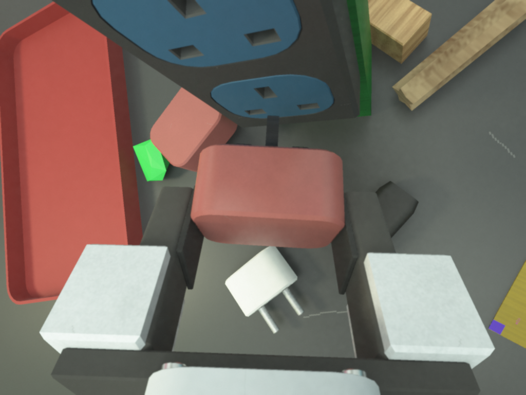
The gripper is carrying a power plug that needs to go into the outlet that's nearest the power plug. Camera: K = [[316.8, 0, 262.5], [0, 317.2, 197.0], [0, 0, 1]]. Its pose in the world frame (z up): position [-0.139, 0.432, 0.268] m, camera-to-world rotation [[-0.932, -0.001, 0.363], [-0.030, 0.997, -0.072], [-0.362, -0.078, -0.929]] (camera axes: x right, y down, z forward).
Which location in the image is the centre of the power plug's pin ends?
(272, 133)

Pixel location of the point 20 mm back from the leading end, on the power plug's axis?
(269, 183)

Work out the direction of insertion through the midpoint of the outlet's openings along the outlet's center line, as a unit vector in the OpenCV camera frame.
[0.03, -1.00, 0.07]

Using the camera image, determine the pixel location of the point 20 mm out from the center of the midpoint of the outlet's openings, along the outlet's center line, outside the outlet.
(271, 154)

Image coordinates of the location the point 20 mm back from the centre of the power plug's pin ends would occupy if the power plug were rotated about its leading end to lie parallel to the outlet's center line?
(270, 188)

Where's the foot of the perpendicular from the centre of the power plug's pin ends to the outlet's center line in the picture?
(272, 133)

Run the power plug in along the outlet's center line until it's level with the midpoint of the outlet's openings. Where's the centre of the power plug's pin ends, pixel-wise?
(273, 100)

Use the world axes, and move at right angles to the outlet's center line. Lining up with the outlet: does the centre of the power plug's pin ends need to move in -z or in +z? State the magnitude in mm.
0.3 mm +z

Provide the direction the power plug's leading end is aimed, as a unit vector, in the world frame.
[0.08, -0.95, -0.29]

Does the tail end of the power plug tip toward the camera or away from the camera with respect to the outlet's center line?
Toward

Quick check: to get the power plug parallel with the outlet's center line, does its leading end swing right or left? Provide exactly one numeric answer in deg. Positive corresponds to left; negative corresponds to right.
1

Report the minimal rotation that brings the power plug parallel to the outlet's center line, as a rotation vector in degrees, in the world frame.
[-17, 0, -5]

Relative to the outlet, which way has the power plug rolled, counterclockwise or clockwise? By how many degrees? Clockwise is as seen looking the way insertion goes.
20 degrees clockwise

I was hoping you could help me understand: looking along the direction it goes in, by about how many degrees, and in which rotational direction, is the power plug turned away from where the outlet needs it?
20° clockwise
